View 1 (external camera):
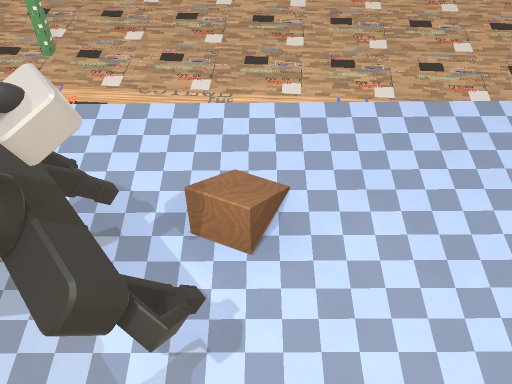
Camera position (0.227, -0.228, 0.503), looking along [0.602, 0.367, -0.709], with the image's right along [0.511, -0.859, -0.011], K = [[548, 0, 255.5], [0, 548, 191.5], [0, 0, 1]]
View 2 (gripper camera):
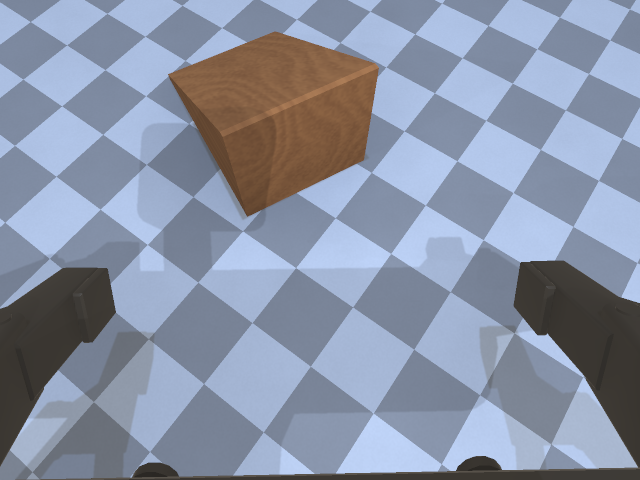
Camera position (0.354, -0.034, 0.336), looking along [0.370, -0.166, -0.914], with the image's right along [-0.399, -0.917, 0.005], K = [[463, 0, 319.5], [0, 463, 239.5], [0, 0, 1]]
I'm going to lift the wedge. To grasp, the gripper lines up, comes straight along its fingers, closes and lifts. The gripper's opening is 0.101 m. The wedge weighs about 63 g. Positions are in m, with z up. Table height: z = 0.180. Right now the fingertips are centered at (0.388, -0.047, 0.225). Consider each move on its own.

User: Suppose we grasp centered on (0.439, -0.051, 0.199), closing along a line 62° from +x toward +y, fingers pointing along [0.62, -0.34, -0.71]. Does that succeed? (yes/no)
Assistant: no

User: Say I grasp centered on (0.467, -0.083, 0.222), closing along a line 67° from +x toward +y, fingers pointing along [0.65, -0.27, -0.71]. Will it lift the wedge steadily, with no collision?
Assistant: No

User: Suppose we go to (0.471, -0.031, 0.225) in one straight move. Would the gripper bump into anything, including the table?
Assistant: Yes
